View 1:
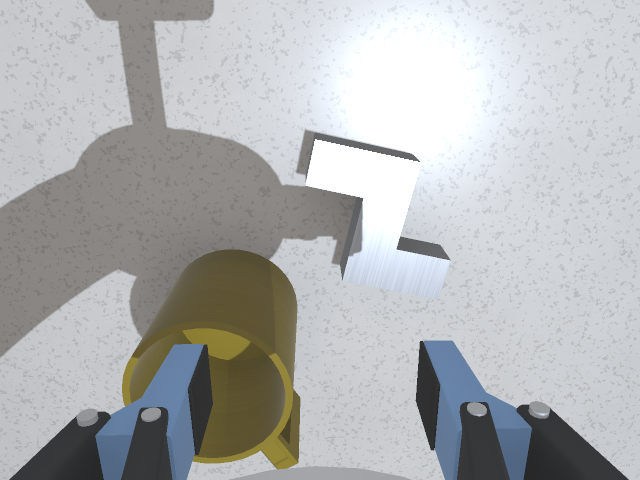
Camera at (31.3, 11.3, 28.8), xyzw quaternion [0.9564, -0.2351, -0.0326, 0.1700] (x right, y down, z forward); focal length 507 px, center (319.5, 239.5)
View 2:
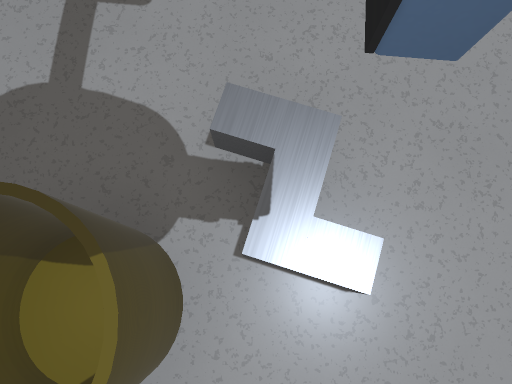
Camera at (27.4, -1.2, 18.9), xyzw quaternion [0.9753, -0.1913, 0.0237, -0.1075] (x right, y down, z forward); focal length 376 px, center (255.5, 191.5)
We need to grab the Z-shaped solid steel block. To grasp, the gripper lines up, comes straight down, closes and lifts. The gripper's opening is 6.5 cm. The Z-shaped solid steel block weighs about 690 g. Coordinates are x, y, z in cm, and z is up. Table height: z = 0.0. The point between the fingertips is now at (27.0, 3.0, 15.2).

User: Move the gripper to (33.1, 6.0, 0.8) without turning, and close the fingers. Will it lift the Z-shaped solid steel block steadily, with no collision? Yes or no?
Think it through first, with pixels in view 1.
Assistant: Open fingertips: (326, 132) and (445, 131)
Their height above the table: 0.8 cm
Way in: a finger hits the Z-shaped solid steel block at (327, 141).
Answer: No
